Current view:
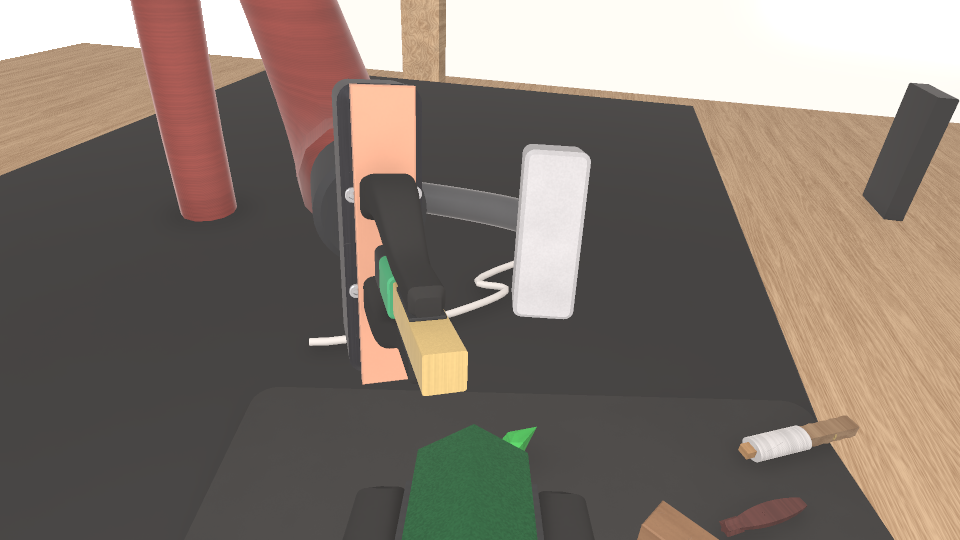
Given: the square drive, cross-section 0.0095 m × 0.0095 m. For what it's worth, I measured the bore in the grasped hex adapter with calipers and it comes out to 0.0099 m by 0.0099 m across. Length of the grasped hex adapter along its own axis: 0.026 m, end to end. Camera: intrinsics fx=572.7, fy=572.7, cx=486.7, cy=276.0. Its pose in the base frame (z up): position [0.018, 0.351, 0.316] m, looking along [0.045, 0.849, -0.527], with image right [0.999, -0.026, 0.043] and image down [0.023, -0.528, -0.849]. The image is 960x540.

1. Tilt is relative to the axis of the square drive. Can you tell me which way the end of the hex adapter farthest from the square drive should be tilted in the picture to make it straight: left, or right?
Right

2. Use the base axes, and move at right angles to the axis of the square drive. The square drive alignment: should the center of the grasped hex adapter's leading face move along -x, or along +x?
+x

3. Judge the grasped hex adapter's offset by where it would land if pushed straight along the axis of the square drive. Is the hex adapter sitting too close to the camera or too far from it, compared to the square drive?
Too close

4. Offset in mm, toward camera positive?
1 mm

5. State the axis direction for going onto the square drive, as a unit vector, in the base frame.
[-0.26, 0.95, -0.19]

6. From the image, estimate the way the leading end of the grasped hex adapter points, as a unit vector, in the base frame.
[0.03, 0.98, -0.21]

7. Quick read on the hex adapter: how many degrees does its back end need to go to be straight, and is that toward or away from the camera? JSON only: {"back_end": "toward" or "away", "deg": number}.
{"back_end": "away", "deg": 7}

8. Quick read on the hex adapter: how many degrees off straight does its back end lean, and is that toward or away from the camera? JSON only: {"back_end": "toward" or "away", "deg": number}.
{"back_end": "toward", "deg": 7}

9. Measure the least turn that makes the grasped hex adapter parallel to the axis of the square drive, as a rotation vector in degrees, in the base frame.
[1, 4, 16]

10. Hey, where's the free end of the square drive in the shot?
(445, 373)

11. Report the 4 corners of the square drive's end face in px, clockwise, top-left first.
(422, 355), (468, 350), (466, 390), (422, 396)

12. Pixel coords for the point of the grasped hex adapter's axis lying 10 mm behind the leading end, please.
(470, 524)

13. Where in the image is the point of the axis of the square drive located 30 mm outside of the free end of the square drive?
(488, 468)

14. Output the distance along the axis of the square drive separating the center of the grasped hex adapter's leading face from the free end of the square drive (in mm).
31 mm

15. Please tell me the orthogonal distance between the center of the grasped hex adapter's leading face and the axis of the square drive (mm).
3 mm
